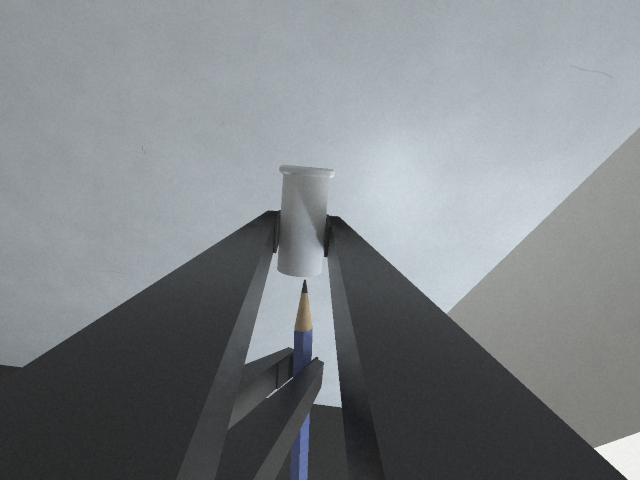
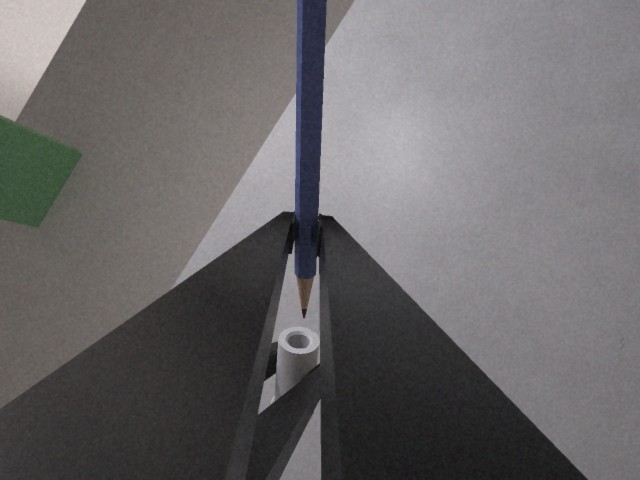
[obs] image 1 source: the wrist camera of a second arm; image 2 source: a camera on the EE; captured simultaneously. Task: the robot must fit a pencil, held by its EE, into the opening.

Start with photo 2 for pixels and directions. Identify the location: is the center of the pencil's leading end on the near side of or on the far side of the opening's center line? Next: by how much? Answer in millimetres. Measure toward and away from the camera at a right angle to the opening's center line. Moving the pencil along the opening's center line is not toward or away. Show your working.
Photo 2: leading end at [304, 317], opening at [299, 339]
Photo 1: leading end at [304, 279], opening at [299, 269]
Let g be the gap along the axis, d the offset away from photo 2's camera, and s the offset to the right in photo 2
s ≈ 1.1 mm
In photo 2 it looks 8.9 mm out along the axis: 0.78 g + 0.62 d = 8.9
In photo 1 it looks 4.0 mm out along the axis: 0.95 g - 0.26 d - 0.17 s = 4.0
Solving: g = 6.2 mm, d = 6.6 mm
So: 6.6 mm to the far side

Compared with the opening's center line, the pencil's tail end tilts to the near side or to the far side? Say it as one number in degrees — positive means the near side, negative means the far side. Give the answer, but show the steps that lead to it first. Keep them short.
If it were straight, the pencil would be seen about 55° from end-on
It's seen about 54° from end-on
Its tail end leans 55 - 54 = 1° to the near side, so its leading end points to the far side
So: 1

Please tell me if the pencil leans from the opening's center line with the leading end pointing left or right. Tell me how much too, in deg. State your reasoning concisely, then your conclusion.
Leading end at [304, 317]
50 mm back along its center line: [306, 203]
If it were straight, that would be at [315, 203]
The difference has a component of 9.0 px left
At about 2.72 px/mm, that's 9.0 / 2.72 = 3.3 mm
Its tail end leans asin(3.3 / 50) = 4° that way, so its leading end points right
So: 4° right
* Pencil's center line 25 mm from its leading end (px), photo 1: [303, 336]
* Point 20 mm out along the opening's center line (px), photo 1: [295, 317]
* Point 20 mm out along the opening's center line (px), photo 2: [303, 297]
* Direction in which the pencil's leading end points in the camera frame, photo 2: [-0.04, 0.93, 0.37]
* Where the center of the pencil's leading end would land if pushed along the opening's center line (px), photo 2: [302, 329]
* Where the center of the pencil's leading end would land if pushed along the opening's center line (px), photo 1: [306, 265]

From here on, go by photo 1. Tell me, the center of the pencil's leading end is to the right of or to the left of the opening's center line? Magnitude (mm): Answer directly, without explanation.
2.6 mm right

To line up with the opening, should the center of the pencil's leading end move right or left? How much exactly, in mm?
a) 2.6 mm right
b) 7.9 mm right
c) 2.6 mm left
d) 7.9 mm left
c
